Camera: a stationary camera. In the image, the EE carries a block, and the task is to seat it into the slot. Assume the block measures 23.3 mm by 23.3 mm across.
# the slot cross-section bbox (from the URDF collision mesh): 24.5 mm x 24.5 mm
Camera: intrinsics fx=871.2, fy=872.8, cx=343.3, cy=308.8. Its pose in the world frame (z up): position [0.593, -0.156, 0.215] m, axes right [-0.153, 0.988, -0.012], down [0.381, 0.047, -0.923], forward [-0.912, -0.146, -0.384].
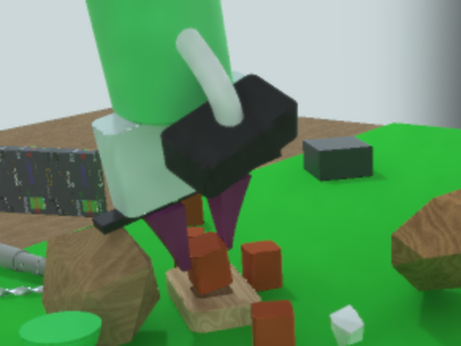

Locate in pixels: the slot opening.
(211, 289)
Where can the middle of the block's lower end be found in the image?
(210, 280)
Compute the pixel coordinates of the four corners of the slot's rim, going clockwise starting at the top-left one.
(188, 286), (225, 280), (235, 293), (197, 299)
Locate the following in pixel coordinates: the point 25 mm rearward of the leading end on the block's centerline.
(204, 247)
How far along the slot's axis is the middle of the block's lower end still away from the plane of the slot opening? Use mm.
6.4 mm
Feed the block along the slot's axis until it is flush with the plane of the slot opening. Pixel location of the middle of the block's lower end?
(211, 289)
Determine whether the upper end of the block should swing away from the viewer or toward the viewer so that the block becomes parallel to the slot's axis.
Away
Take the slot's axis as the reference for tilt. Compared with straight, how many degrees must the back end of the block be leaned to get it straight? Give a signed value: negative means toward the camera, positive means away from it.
+15°
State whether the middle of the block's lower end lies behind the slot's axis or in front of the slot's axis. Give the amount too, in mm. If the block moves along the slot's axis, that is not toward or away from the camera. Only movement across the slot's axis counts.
Can't tell exactly from this view: probably between 5.0 mm in front and 7.0 mm behind. I'd look again from closer, or from another side.
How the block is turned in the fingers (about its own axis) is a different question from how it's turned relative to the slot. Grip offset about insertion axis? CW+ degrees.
+11°
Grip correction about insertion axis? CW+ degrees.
-11°
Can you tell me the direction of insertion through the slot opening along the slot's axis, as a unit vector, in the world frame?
[0.00, 0.00, -1.00]
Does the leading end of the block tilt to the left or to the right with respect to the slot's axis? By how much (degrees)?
Right, 6 deg
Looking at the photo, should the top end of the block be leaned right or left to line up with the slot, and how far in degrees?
Right, 6°
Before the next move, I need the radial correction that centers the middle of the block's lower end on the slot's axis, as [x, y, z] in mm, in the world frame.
[-0.1, -0.1, 0.0]
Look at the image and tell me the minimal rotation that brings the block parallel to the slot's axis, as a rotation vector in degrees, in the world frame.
[-1, -16, 0]
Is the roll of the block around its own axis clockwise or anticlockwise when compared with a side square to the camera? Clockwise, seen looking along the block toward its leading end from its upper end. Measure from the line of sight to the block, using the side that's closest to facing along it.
Anticlockwise
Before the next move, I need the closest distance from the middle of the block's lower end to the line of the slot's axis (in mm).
0.1 mm
